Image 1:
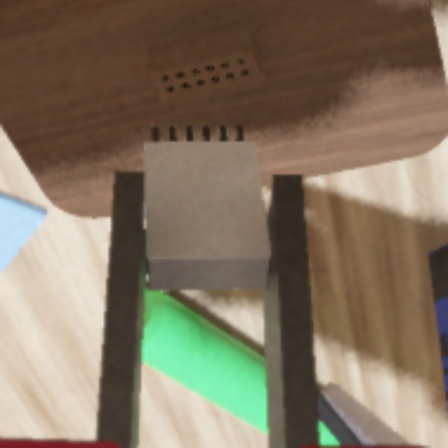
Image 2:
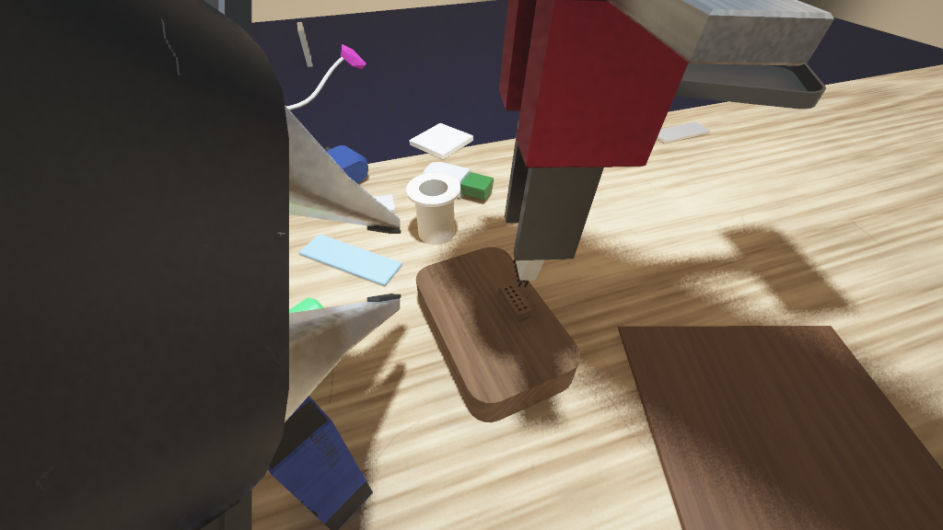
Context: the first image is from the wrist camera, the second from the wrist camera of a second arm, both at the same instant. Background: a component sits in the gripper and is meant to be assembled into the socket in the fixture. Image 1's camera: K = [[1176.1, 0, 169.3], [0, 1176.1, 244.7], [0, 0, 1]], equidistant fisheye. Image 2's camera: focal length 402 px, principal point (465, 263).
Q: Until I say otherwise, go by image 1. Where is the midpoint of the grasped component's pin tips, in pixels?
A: (197, 134)

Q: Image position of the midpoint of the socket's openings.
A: (205, 76)

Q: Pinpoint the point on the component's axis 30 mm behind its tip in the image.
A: (208, 266)

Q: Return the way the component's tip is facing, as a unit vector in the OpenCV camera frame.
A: [-0.03, -0.65, 0.76]

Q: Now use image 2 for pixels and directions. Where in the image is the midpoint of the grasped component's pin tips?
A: (519, 274)

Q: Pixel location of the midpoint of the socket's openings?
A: (515, 298)

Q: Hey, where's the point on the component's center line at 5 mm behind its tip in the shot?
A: (522, 266)

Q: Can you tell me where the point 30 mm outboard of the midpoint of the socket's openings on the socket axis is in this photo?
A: (521, 247)

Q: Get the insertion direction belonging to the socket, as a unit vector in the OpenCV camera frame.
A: [0.01, 0.70, 0.71]

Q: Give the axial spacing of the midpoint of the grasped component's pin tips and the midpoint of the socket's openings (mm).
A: 14 mm

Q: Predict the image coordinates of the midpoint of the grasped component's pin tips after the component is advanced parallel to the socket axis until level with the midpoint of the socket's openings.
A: (516, 295)

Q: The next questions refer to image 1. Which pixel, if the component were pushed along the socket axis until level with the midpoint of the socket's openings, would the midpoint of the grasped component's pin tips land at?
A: (198, 72)

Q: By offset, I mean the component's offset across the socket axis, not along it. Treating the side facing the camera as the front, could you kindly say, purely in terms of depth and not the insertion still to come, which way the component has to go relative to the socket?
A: Toward the back

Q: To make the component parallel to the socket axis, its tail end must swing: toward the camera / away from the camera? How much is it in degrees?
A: away, 11°

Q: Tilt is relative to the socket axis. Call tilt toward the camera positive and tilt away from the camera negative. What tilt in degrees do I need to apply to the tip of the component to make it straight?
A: +11°

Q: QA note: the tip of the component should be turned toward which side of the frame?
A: Right

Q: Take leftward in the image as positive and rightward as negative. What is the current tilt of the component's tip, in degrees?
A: 3°

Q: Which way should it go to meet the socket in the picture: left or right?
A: Right

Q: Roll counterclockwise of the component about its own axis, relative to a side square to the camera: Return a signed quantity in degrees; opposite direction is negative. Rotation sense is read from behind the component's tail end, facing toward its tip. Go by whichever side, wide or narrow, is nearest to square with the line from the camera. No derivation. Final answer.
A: -5

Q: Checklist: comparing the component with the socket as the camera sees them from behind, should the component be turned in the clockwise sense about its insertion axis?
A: No

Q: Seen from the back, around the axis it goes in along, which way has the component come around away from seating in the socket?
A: Clockwise

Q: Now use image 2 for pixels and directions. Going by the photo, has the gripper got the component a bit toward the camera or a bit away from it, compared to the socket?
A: A bit away from the camera, 1 mm.

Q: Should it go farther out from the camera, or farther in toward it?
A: Farther in toward the camera, 1 mm.
